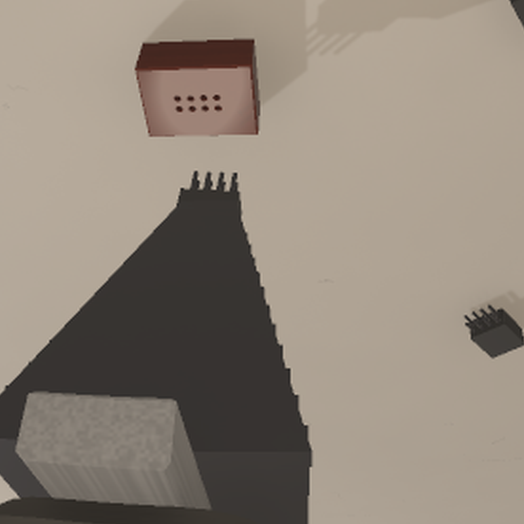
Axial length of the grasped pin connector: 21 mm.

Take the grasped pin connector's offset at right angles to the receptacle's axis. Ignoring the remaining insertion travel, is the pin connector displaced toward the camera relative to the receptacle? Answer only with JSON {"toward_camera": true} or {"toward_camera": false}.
{"toward_camera": false}
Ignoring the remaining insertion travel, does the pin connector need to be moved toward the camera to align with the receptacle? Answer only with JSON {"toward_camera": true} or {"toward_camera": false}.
{"toward_camera": true}
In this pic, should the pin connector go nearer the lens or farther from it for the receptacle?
Nearer
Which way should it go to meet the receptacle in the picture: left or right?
Left
